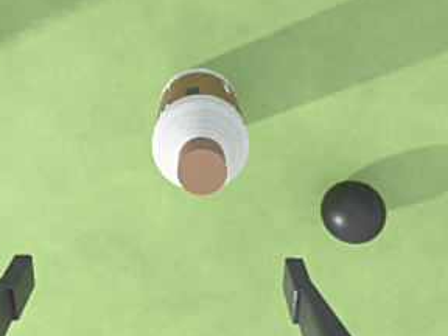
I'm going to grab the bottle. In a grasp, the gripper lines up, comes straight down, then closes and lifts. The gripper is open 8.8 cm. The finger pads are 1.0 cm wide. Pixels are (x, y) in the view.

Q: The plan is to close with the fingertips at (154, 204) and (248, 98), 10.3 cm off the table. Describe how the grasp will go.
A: It's held firmly, and lifts cleanly.
